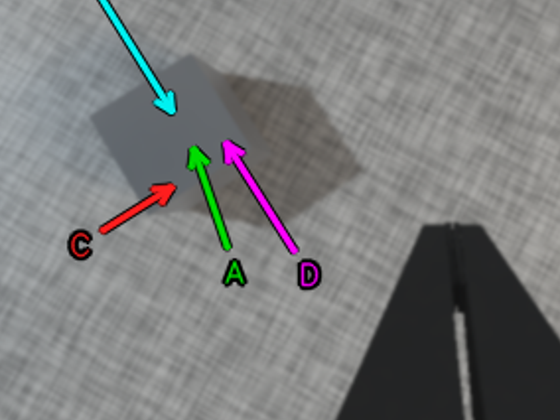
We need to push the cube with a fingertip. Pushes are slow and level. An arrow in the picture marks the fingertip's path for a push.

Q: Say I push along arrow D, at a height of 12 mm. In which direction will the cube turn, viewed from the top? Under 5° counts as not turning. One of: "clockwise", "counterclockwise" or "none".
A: counterclockwise

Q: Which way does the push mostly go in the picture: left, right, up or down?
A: up
